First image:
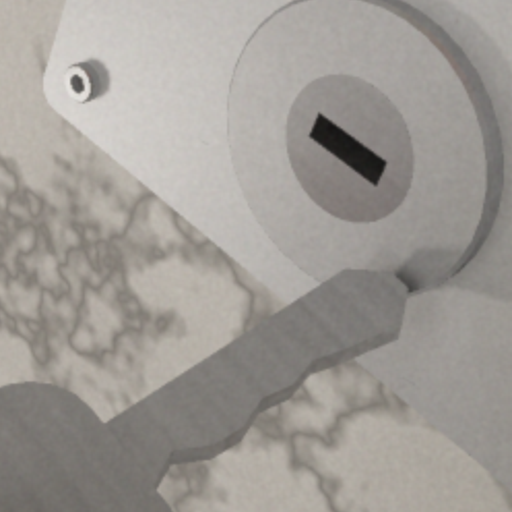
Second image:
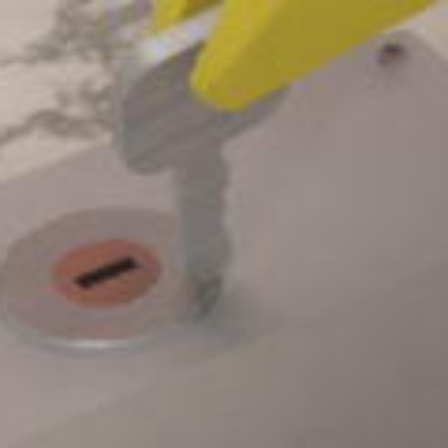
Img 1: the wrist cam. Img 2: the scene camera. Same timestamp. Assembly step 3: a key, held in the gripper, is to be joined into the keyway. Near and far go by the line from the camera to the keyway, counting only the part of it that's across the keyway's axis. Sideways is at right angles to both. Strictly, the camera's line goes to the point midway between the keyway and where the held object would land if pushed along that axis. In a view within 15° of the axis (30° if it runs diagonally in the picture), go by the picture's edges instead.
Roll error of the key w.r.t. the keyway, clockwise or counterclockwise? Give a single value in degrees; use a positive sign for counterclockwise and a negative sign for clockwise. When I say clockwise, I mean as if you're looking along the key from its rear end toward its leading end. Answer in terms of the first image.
0
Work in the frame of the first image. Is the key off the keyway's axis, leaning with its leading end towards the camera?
Yes
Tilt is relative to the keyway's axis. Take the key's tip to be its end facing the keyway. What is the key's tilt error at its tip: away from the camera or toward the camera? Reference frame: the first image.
The tip is off by 20° toward the camera.
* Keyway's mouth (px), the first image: (347, 149)
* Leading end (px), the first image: (397, 287)
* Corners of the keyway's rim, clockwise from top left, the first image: (319, 111), (388, 162), (376, 186), (308, 136)
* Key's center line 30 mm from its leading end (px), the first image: (108, 481)
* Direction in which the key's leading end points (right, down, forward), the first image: [0.78, -0.38, 0.50]
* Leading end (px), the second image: (207, 273)
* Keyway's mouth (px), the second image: (106, 273)
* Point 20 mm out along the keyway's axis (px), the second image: (91, 137)
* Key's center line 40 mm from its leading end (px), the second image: (200, 79)
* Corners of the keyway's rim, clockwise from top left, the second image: (72, 278), (129, 256), (140, 267), (83, 290)
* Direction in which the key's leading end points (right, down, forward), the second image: [0.00, 0.63, 0.78]
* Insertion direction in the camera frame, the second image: [0.06, 0.85, 0.52]
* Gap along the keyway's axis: 0.6 mm
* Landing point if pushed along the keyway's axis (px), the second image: (207, 277)
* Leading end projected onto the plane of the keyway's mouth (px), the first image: (401, 285)
